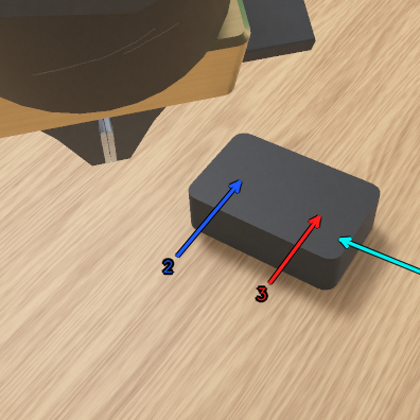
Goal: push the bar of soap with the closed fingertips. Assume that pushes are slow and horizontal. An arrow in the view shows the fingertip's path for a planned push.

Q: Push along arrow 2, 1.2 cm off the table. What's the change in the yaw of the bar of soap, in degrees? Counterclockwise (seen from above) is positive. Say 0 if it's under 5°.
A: -36
